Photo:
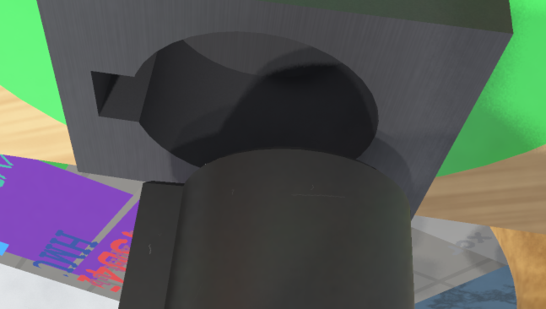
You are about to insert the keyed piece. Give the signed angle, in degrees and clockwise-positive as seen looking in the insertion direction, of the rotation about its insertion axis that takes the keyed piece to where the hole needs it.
+4°
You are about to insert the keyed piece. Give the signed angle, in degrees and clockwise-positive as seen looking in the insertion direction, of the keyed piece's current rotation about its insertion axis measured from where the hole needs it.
-4°
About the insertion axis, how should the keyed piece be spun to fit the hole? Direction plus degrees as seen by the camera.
CW 4°
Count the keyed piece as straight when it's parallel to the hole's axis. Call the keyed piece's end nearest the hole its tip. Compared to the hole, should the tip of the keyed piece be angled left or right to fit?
Right.
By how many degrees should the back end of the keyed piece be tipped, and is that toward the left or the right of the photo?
2°, toward the left.
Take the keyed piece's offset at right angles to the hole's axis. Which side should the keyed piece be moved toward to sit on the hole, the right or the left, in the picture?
left
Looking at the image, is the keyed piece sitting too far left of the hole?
No
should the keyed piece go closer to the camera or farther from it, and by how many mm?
closer to the camera, 11.3 mm
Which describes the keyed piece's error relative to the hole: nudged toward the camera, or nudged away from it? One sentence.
It's nudged away from the camera.
